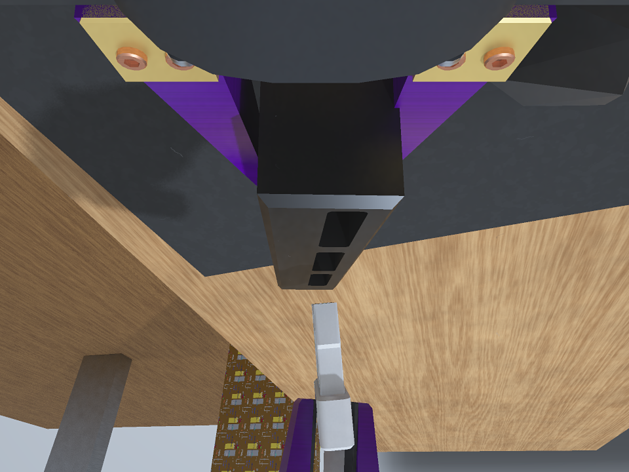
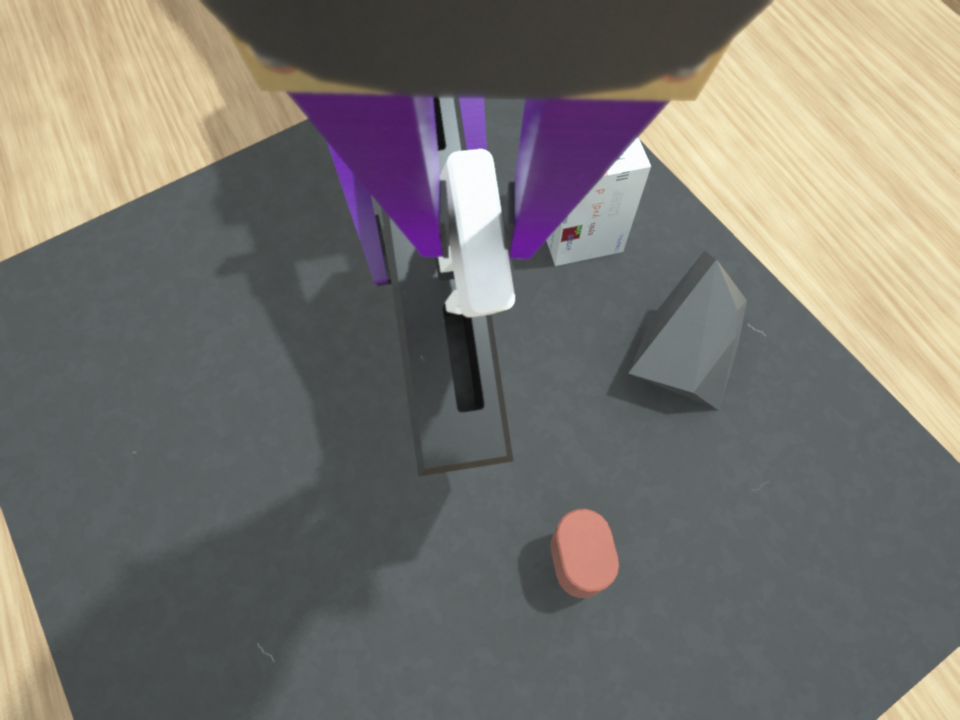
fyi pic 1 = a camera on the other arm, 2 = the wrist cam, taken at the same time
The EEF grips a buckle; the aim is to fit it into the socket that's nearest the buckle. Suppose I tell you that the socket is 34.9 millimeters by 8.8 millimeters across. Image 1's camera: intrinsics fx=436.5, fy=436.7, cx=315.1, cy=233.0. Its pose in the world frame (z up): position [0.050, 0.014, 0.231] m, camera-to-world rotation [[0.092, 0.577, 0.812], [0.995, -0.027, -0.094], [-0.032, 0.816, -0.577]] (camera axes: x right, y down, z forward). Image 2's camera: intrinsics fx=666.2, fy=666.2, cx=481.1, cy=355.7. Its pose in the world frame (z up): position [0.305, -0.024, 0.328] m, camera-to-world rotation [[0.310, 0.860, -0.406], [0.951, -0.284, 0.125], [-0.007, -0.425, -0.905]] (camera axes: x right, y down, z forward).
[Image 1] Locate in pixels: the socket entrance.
[326, 262]
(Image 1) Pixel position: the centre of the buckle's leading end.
[323, 303]
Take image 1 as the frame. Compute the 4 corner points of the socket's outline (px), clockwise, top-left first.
[316, 252], [345, 252], [334, 271], [311, 271]
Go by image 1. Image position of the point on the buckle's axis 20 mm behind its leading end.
[327, 359]
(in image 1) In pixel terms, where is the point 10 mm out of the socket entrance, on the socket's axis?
[327, 291]
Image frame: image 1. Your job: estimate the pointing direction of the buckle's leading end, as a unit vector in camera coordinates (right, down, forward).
[-0.08, -0.99, 0.15]
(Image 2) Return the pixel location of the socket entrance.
[444, 226]
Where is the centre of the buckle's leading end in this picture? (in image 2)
[451, 259]
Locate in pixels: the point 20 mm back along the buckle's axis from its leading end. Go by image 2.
[463, 248]
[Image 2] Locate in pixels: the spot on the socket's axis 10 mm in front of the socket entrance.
[446, 216]
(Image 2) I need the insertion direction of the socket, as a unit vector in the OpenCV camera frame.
[-0.10, 0.09, 0.99]
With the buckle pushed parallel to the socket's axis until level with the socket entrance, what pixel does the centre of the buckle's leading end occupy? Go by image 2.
[449, 268]
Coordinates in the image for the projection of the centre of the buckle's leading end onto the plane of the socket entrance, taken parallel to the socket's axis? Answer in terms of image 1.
[322, 269]
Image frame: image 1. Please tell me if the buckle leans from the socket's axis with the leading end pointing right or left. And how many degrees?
4° left
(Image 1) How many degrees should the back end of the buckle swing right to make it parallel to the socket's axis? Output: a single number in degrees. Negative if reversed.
-4
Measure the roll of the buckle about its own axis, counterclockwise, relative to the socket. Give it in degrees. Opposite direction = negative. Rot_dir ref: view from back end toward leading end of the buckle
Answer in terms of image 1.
2
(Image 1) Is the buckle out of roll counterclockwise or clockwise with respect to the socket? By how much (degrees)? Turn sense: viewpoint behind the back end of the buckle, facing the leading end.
2° counterclockwise
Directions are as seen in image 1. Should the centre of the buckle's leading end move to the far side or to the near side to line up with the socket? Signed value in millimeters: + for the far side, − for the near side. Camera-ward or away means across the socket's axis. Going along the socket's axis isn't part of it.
-14
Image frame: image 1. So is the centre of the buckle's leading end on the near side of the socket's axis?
No
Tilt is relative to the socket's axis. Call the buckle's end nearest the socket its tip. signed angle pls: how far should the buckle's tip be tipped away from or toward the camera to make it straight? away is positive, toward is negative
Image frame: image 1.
+6°
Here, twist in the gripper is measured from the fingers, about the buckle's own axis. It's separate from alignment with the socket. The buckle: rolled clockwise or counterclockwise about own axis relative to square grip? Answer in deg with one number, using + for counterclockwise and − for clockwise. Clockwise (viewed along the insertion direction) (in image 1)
10
